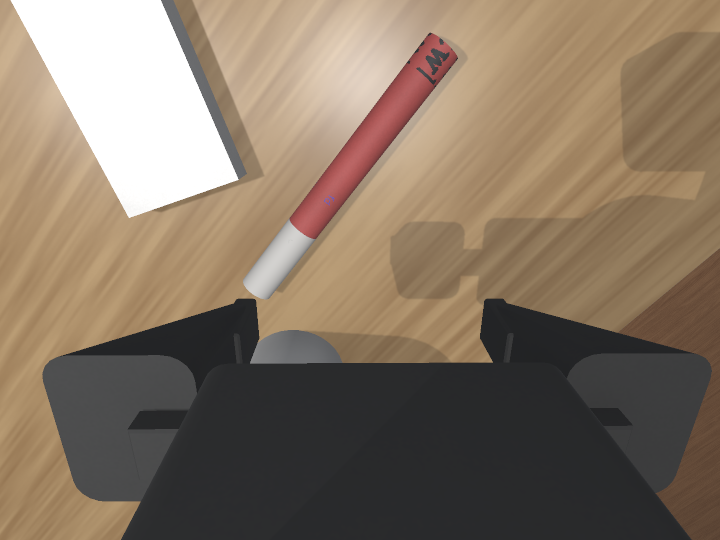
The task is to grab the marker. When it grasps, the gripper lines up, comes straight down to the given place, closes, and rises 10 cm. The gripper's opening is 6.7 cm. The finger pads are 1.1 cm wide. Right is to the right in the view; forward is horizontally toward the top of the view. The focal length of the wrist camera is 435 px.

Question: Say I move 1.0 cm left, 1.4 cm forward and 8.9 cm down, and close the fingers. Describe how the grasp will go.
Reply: It's held firmly, and lifts cleanly.

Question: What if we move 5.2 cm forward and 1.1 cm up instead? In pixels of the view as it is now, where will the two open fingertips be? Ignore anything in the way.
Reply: [230, 142] and [516, 144]
